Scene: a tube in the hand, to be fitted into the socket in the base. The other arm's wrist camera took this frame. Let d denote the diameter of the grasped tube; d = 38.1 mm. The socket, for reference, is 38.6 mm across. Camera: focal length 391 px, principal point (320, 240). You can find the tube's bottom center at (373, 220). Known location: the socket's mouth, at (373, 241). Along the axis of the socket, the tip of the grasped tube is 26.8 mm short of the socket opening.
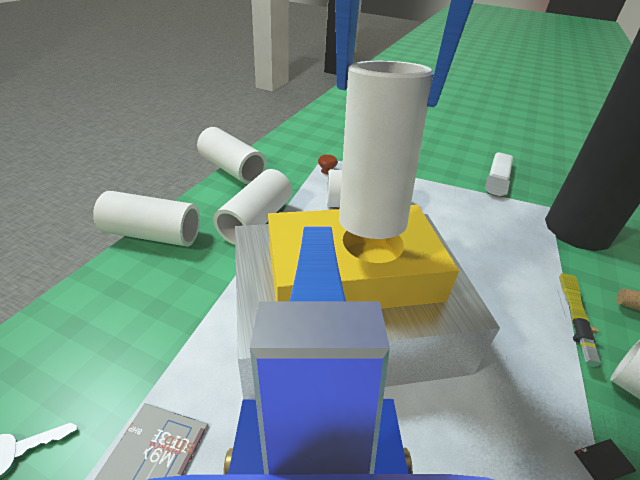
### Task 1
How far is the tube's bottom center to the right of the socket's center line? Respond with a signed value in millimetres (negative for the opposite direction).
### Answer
-2.4

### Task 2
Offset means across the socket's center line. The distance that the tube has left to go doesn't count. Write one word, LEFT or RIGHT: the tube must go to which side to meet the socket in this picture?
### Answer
RIGHT

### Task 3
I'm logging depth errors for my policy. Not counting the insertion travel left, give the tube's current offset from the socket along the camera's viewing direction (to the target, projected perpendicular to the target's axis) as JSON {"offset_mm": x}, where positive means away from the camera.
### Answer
{"offset_mm": -14.1}

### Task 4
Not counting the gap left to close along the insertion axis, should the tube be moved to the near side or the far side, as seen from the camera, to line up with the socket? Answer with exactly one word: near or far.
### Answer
far

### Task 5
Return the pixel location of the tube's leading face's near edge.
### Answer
(369, 238)

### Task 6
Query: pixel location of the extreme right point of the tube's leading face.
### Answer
(407, 224)

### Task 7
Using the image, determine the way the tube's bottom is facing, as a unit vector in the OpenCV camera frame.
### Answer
[-0.03, 0.84, 0.54]

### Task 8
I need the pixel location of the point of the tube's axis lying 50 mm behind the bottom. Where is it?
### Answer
(383, 132)

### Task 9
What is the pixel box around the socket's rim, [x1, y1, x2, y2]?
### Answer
[342, 223, 403, 262]

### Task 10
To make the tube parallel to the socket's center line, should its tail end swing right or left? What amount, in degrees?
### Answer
right, 3 degrees

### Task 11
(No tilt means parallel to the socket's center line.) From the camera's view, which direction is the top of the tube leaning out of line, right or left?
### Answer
Left

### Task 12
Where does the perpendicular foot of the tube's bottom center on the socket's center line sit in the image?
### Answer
(379, 207)

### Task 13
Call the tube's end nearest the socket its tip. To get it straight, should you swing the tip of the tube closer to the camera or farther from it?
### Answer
farther

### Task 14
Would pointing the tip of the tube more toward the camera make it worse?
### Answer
Yes

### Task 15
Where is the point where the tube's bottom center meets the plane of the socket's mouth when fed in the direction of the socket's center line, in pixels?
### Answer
(366, 255)
